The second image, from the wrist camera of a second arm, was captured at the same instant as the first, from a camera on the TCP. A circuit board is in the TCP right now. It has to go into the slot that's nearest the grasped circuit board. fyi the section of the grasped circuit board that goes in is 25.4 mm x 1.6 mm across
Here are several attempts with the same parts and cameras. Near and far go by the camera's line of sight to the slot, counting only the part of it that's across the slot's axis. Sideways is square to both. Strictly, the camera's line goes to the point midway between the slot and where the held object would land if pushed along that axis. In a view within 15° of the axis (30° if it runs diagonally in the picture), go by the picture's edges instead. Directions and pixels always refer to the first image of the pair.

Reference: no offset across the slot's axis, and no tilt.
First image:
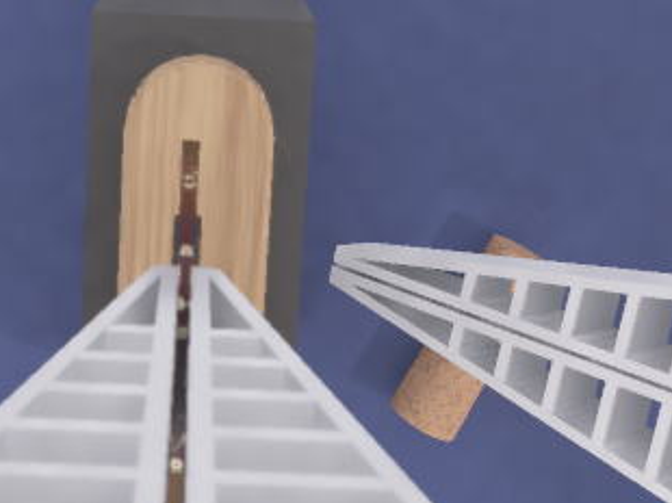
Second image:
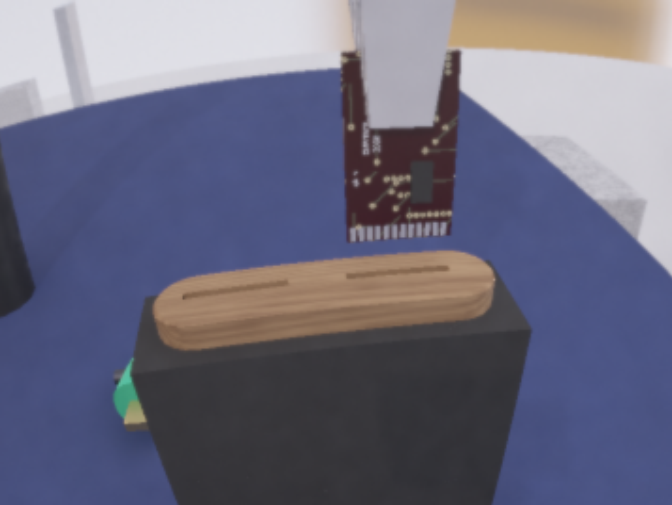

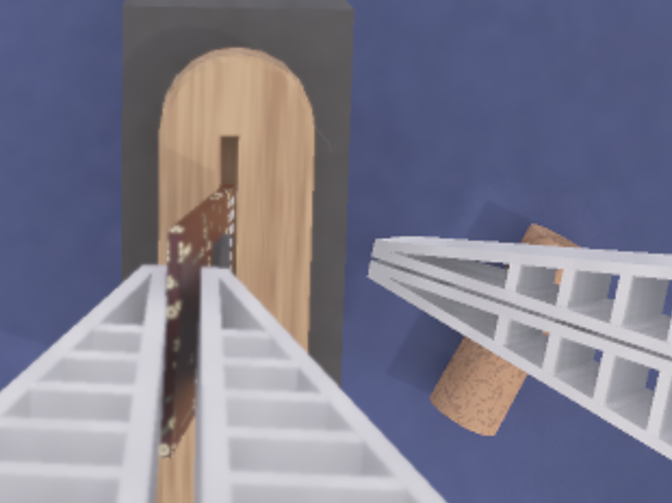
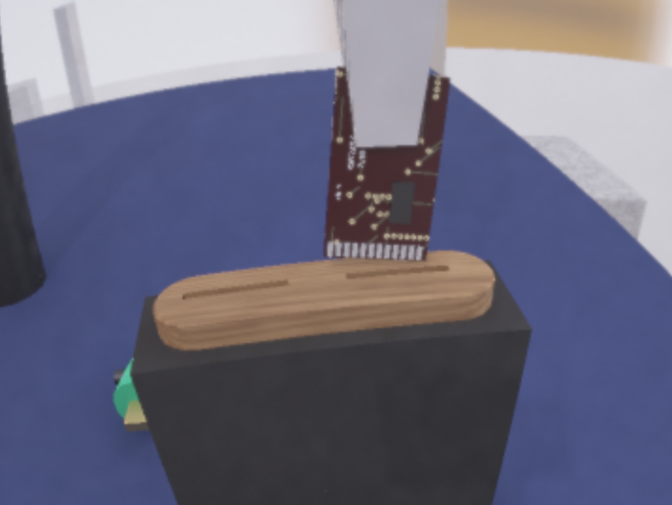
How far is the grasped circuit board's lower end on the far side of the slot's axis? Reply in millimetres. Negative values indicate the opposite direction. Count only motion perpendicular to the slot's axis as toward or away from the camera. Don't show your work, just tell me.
5.8
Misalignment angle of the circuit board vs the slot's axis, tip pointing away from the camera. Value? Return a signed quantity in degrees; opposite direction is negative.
8
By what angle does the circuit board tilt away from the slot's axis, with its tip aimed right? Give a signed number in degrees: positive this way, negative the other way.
8
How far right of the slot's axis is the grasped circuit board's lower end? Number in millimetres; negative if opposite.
-0.8
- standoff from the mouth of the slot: 4.3 mm

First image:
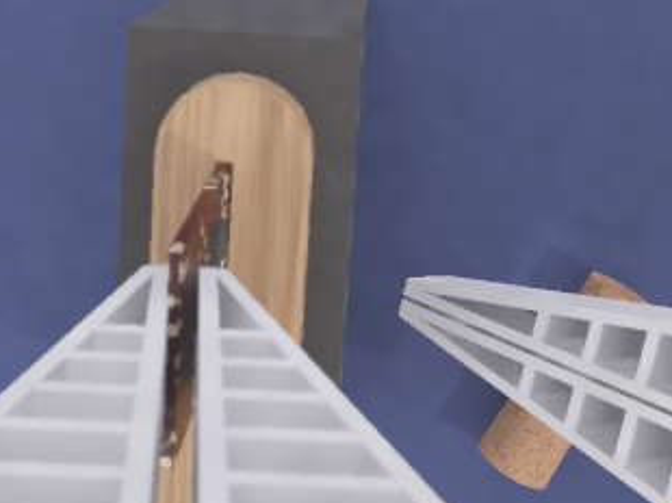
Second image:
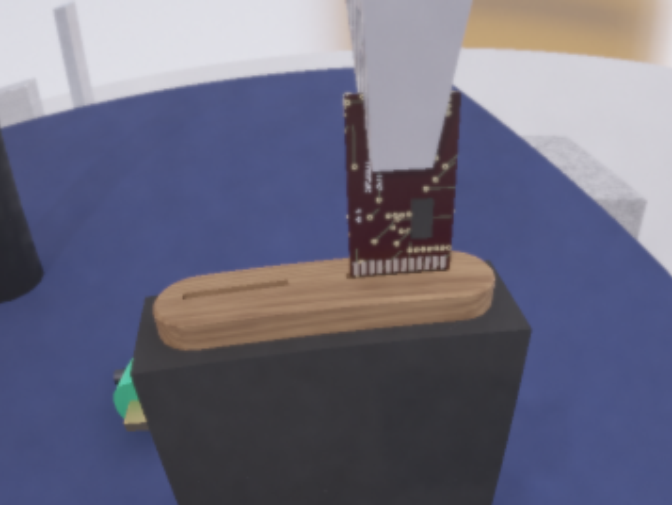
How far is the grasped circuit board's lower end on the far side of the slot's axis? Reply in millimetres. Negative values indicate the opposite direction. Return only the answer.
-0.4
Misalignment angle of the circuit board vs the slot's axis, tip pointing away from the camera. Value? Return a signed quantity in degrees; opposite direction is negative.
0
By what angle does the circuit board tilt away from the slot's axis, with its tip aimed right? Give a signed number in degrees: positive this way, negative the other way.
0
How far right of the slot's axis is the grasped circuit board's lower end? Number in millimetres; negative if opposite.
-0.2
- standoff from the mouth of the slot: 0.2 mm

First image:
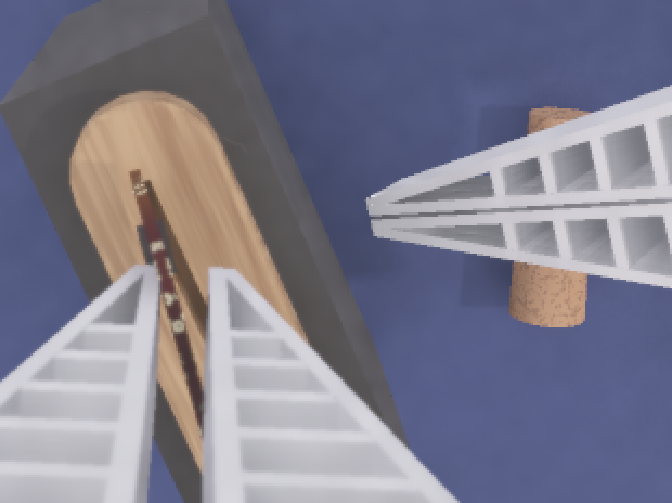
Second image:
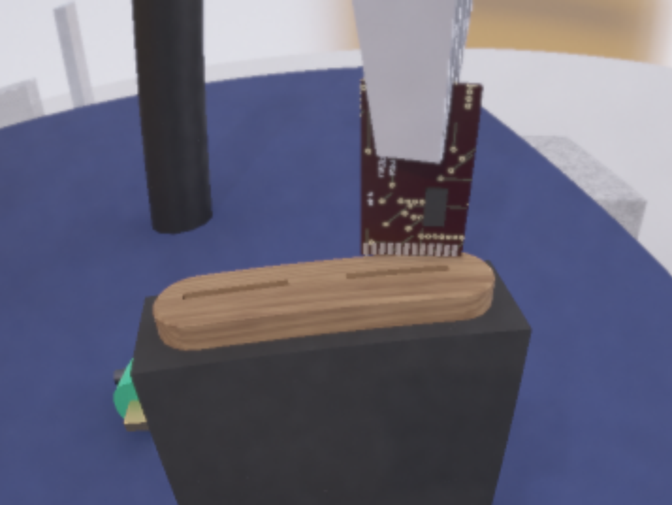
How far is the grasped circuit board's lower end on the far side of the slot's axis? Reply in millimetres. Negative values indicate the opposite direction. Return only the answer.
-2.3
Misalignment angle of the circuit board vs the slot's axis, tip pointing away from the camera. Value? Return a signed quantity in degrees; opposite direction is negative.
3
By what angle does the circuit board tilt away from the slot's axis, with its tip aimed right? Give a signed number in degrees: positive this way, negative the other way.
-6
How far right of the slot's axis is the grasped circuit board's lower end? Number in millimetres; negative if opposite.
-3.1
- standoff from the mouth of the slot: 3.8 mm
